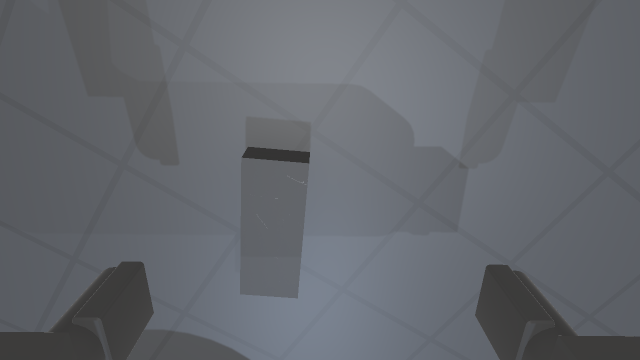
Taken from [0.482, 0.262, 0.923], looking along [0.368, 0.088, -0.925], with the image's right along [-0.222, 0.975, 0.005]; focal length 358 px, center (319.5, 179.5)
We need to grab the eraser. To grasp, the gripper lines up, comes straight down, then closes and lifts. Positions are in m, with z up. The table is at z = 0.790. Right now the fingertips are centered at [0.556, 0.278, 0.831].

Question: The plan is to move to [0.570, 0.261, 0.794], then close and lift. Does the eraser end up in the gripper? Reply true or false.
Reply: true

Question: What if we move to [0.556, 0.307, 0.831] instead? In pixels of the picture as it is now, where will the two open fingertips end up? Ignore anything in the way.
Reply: [239, 303] and [561, 306]

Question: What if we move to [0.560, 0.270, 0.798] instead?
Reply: [165, 238] and [423, 241]

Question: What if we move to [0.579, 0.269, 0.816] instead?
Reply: [140, 305] and [417, 308]
